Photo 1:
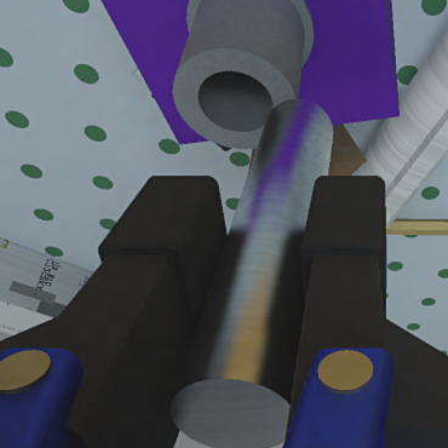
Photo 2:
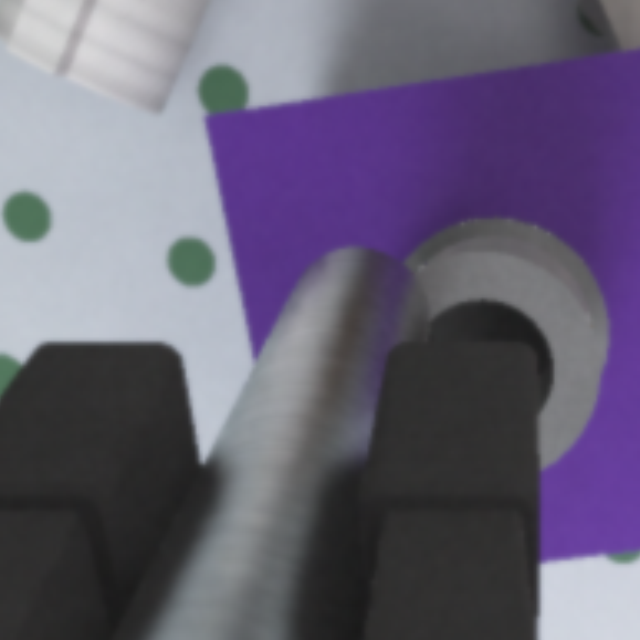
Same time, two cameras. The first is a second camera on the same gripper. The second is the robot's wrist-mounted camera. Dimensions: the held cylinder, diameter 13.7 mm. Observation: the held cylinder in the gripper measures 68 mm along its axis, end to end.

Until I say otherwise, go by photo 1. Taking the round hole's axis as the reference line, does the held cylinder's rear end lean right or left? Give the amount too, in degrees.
Left, 4 deg

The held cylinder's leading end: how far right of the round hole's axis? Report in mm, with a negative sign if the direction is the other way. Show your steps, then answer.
Tip at [299, 131], round hole at [235, 103]
Gap along the axis ≈ 1.6 mm
Pushed straight in, it lands at [299, 125]
Its miss has a component of 66.8 px right
Scale that way ≈ 5.15 px/mm
Offset = 66.8 / 5.15 = 13.0 mm
=> 13.0

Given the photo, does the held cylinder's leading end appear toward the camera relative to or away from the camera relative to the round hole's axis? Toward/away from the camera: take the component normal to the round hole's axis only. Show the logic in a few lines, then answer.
Tip at [299, 131], round hole at [235, 103]
Gap along the axis ≈ 1.6 mm
Pushed straight in, it lands at [299, 125]
Its miss has a component of 9.7 px away from the camera
Scale that way ≈ 3.98 px/mm
Offset = 9.7 / 3.98 = 2.4 mm
=> Away

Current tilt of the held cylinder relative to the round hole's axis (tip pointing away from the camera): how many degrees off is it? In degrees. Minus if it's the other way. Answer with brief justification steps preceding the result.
If it were straight, the held cylinder would be seen about 40° from end-on
It's seen about 28° from end-on
Its rear end leans 40 - 28 = 12° toward the camera, so its tip points away from the camera
=> 12
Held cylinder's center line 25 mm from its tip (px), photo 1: [283, 200]
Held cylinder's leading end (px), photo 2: [360, 315]
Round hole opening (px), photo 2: [482, 371]
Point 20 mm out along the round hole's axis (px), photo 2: [470, 410]
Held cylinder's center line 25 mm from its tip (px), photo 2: [324, 420]
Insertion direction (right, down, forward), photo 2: [0.02, -0.28, 0.96]
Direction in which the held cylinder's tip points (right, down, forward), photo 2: [0.00, -0.48, 0.88]
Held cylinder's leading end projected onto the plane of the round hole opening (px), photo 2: [363, 313]
